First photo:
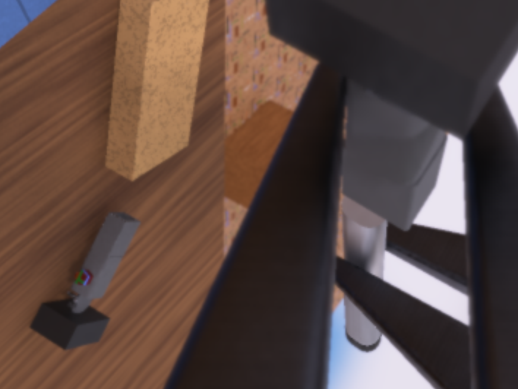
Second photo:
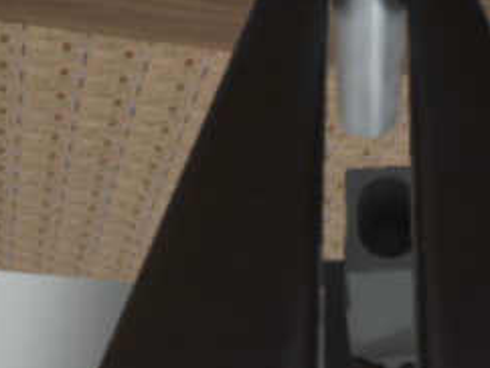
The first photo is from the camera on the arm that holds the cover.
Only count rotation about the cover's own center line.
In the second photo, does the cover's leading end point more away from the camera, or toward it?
toward
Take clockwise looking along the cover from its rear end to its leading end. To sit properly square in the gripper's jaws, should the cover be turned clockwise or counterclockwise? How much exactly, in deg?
counterclockwise, 30°
